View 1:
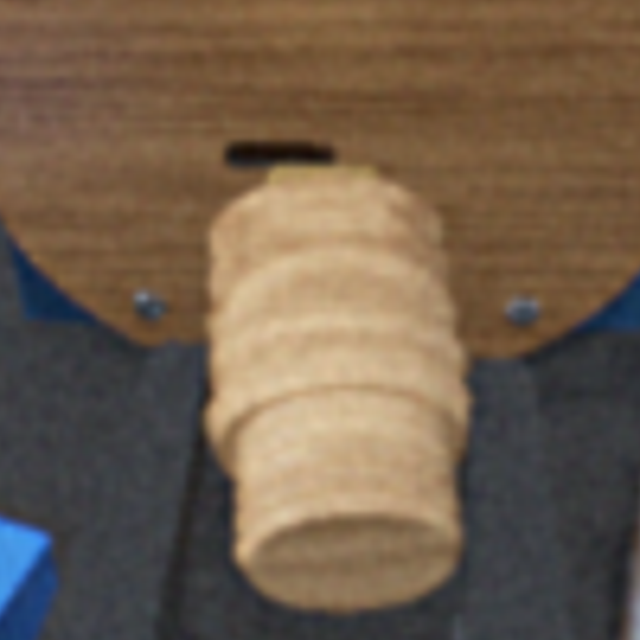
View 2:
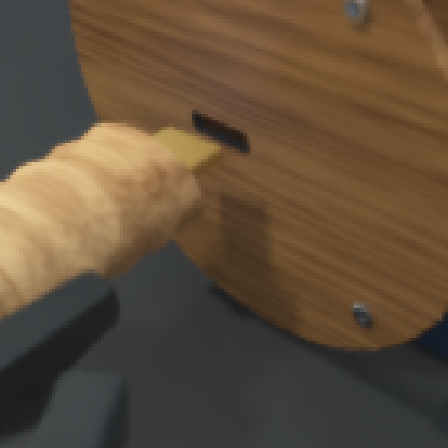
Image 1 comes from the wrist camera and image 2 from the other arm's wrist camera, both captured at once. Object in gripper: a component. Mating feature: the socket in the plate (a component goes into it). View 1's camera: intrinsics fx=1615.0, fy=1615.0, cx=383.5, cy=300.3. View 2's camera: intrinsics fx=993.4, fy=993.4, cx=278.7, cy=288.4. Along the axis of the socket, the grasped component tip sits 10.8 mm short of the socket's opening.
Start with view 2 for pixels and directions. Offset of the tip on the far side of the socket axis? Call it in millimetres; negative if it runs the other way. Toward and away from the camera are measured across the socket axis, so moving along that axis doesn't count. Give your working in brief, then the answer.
View 2: tip at x=195, y=143, socket at x=220, y=132
View 1: tip at x=322, y=175, socket at x=280, y=156
Let g be the gap along the axis, d the offset away from view 2's camera, and s the offset downward in view 2
s ≈ -0.6 mm
In view 2 it looks 4.4 mm out along the axis: 0.83 g + 0.56 d = 4.4
In view 1 it looks 5.2 mm across the axis (right is positive): -0.7 d + 0.72 s = 5.2
Solving: g = 10.7 mm, d = -8.0 mm
=> -8.0
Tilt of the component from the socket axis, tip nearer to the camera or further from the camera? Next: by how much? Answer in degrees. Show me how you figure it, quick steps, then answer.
If it were straight, the component would be seen about 58° from end-on
It's seen about 51° from end-on
Its tail end leans 58 - 51 = 7° nearer to the camera, so its tip points further from the camera
=> 7° further
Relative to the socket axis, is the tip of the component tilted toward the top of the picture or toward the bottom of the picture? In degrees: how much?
1° down
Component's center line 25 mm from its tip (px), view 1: x=332, y=306
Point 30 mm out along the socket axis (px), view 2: x=91, y=214
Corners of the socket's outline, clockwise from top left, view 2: x=190, y=108, x=248, y=134, x=250, y=156, x=193, y=130
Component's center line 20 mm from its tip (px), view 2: x=109, y=196
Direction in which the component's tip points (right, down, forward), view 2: [0.61, -0.50, 0.61]
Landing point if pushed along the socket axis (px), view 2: x=240, y=114
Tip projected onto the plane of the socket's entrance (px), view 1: x=325, y=120
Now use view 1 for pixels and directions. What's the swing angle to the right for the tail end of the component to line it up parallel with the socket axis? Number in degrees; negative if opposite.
-4
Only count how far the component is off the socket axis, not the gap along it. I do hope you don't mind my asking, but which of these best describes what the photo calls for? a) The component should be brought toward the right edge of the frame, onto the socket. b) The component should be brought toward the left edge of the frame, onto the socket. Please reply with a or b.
b
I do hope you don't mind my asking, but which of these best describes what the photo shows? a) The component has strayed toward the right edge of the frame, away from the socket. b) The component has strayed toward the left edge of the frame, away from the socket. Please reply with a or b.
a
